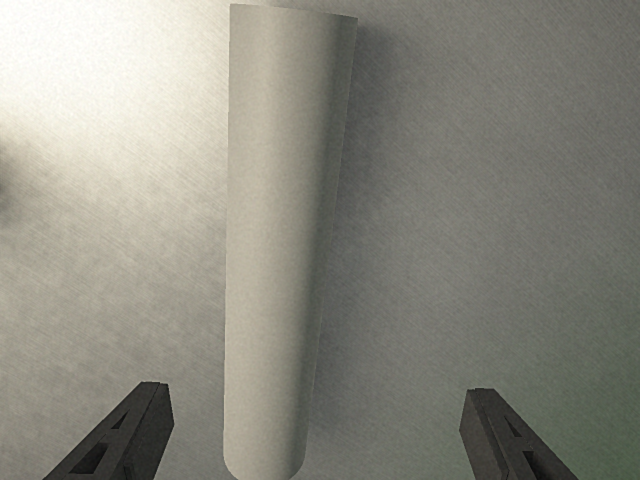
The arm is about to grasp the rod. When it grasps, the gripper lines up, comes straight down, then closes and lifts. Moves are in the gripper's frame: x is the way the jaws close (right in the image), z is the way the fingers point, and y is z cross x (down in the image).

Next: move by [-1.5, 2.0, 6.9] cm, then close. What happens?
It slips out of the fingers as they lift.

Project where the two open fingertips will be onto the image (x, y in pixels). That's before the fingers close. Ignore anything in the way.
[195, 305] and [364, 309]

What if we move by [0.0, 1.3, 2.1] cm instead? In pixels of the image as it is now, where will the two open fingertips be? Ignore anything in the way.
[200, 382] and [434, 387]

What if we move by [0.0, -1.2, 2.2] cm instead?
[193, 300] and [445, 305]
